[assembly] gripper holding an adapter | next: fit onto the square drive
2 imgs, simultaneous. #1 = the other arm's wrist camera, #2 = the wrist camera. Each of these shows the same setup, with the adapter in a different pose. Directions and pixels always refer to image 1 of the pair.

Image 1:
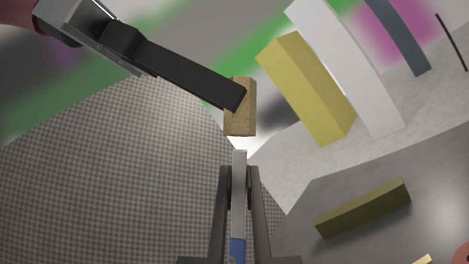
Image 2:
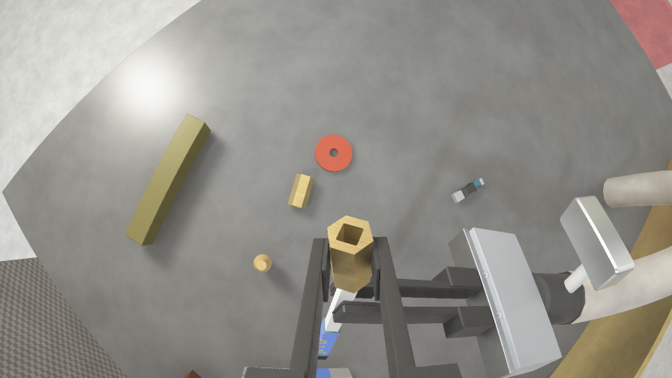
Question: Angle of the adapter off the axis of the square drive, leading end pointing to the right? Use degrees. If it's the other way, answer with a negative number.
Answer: -1

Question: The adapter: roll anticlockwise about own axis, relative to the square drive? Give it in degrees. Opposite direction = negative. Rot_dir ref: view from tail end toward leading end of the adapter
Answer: -21

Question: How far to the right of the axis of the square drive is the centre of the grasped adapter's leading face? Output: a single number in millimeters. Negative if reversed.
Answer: -1

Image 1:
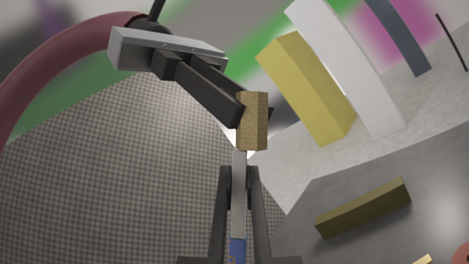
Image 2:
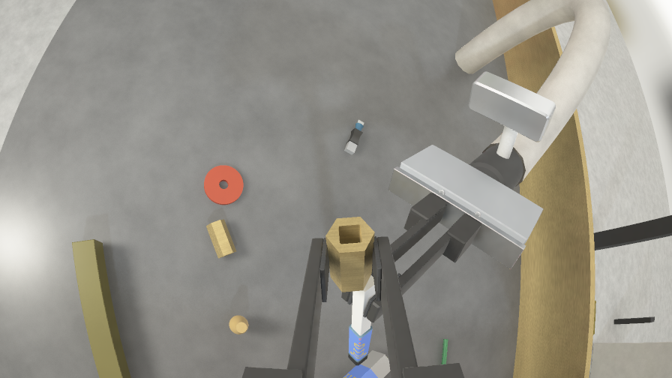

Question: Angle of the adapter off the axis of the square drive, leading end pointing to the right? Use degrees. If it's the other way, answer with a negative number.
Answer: 0

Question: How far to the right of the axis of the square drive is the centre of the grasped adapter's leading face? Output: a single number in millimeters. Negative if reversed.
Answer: 7

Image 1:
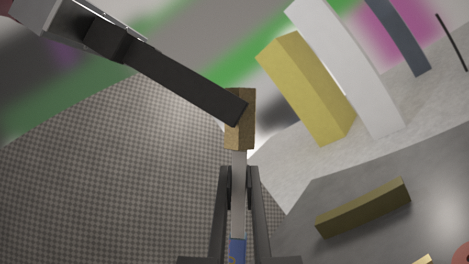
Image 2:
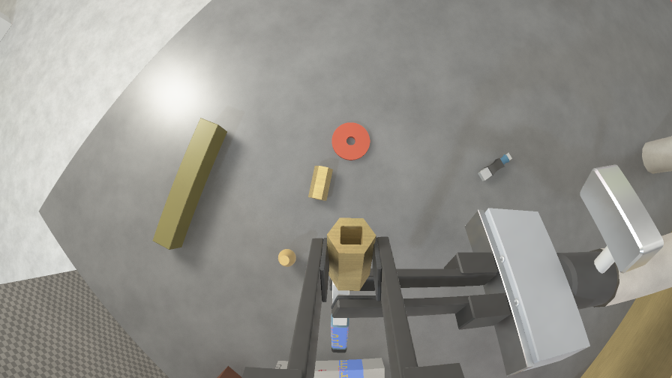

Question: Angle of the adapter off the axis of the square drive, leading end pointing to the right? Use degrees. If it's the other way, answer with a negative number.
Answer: 0

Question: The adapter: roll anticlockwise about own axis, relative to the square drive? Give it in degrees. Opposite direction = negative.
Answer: 1

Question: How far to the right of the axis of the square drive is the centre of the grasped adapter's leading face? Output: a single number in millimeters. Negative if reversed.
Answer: 0

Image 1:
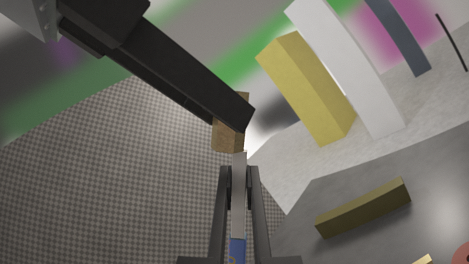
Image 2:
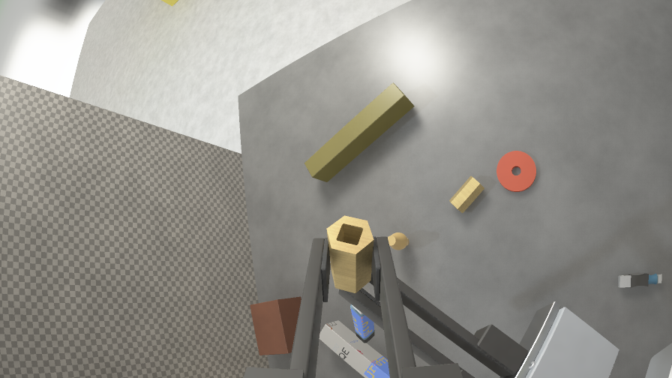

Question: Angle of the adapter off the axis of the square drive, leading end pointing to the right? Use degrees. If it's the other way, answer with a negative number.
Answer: -4

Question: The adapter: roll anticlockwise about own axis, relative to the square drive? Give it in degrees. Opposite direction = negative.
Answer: 30

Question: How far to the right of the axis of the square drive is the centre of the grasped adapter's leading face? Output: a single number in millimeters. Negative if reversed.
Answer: -8
